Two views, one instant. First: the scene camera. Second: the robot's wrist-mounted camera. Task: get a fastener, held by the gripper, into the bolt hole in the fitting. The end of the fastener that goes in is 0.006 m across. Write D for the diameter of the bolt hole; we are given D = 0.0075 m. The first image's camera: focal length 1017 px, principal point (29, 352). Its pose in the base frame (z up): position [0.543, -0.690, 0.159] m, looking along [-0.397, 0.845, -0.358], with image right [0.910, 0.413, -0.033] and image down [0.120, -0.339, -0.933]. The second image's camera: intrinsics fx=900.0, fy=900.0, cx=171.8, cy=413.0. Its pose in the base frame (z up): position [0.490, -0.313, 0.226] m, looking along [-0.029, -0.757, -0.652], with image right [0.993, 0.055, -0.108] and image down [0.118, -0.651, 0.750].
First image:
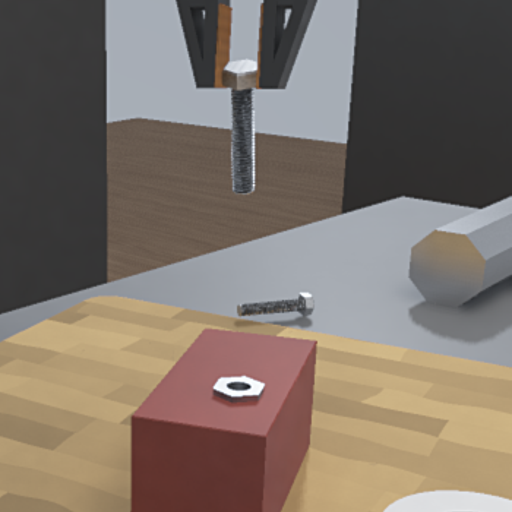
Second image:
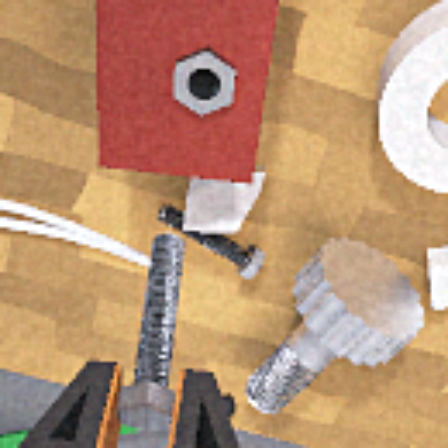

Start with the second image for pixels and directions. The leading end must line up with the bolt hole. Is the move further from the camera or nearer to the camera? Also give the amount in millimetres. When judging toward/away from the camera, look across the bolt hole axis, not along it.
1.2 mm further

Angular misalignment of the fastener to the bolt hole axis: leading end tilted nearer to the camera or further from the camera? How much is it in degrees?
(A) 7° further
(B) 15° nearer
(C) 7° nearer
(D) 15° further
B

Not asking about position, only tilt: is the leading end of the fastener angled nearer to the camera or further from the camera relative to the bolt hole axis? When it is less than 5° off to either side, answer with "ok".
nearer

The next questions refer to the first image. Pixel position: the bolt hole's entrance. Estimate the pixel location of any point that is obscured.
(238, 386)

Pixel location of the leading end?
(243, 190)

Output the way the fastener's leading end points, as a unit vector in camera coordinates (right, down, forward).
[0.13, 0.81, 0.58]

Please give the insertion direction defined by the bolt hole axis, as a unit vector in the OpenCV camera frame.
[0.03, 0.93, 0.36]

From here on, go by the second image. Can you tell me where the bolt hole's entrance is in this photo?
(204, 84)

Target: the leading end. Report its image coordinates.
(169, 242)

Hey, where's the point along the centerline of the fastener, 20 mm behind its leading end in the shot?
(156, 339)

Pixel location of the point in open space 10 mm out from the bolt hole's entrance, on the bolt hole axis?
(200, 108)

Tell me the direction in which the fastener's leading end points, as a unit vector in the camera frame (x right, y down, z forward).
[0.10, -0.90, 0.43]

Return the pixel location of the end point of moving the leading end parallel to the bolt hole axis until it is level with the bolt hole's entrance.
(198, 78)

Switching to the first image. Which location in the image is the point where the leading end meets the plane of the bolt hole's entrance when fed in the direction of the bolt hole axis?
(235, 383)
